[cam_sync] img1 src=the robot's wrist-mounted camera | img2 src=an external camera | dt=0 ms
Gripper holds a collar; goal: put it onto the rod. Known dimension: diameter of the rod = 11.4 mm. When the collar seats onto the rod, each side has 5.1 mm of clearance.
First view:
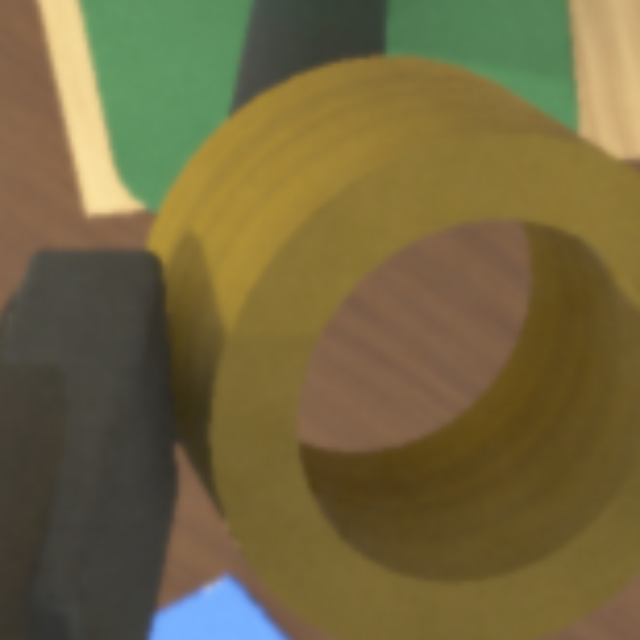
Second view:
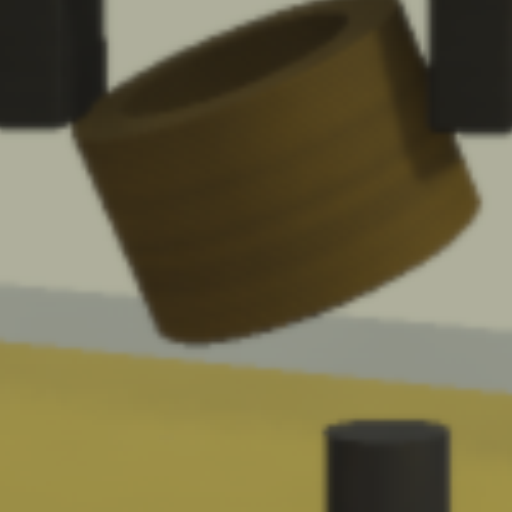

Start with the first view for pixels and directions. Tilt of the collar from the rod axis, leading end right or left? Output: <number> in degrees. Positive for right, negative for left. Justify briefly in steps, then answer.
Leading end at (375, 294)
10 mm back along its center line: (425, 346)
If it were straight, that would be at (370, 379)
The difference has a component of 51.7 px right
At about 16.57 px/mm, that's 51.7 / 16.57 = 3.1 mm
Its tail end leans asin(3.1 / 10) = 18° that way, so its leading end points left
Final answer: -18
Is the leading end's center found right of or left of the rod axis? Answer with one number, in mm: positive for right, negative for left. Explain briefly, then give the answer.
Leading end at (375, 294), rod at (296, 185)
Gap along the axis ≈ 14.8 mm
Pushed straight on, it lands at (381, 186)
Its miss has a component of 84.2 px right
Scale that way ≈ 14.18 px/mm
Offset = 84.2 / 14.18 = 5.9 mm
Final answer: 5.9
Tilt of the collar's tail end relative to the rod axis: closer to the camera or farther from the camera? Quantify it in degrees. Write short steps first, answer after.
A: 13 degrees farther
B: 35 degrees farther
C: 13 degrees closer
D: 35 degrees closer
Leading end at (375, 294)
10 mm back along its center line: (425, 346)
If it were straight, that would be at (370, 379)
The difference has a component of 31.1 px closer to the camera
At about 14.13 px/mm, that's 31.1 / 14.13 = 2.2 mm
Its tail end leans asin(2.2 / 10) = 13° that way, so its leading end points farther from the camera
Final answer: C
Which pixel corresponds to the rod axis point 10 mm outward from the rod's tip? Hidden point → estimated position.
(287, 256)
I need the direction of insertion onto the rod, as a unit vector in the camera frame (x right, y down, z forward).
[0.00, -0.47, 0.88]
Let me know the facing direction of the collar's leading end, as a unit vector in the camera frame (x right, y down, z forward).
[-0.33, -0.28, 0.90]
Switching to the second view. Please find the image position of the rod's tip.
(386, 430)
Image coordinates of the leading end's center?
(319, 266)
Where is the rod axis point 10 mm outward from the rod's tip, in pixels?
(385, 320)
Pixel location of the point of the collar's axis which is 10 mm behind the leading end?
(277, 165)
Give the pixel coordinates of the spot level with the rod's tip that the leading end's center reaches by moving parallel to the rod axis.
(321, 428)
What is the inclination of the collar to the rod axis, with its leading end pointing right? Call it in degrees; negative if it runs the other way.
21
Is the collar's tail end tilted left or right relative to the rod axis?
left
